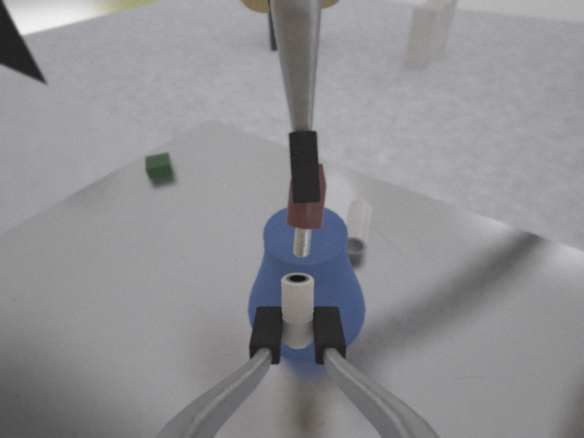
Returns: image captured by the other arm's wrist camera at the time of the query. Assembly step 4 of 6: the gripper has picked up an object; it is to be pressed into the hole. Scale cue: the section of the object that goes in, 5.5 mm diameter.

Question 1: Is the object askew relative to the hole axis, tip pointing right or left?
Left
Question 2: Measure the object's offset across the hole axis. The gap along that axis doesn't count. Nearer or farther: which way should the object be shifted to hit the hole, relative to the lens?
Nearer
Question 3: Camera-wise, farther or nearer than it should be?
Farther
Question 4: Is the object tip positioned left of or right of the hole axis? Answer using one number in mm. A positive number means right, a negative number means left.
1.0
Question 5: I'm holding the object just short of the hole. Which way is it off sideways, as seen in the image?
Right.
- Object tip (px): [300, 255]
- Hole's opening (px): [297, 278]
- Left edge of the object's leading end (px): [295, 255]
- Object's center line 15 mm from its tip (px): [305, 213]
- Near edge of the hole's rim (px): [297, 281]
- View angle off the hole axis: 67°
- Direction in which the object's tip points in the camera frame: [-0.10, 0.98, 0.20]
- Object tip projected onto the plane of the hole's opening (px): [300, 273]
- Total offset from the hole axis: 4.6 mm
